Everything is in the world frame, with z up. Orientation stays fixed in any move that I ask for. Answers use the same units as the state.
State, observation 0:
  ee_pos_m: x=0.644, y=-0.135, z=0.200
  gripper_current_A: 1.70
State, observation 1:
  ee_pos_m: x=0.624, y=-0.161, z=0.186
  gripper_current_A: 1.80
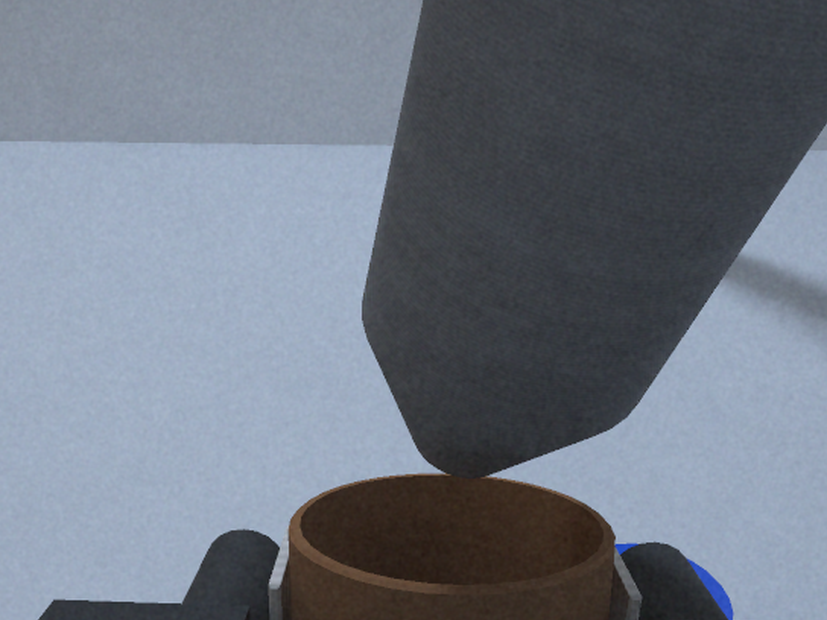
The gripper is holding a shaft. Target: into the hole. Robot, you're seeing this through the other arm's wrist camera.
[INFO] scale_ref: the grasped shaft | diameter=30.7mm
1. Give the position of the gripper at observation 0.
x=0.644, y=-0.135, z=0.200

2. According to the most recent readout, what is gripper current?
1.80 A
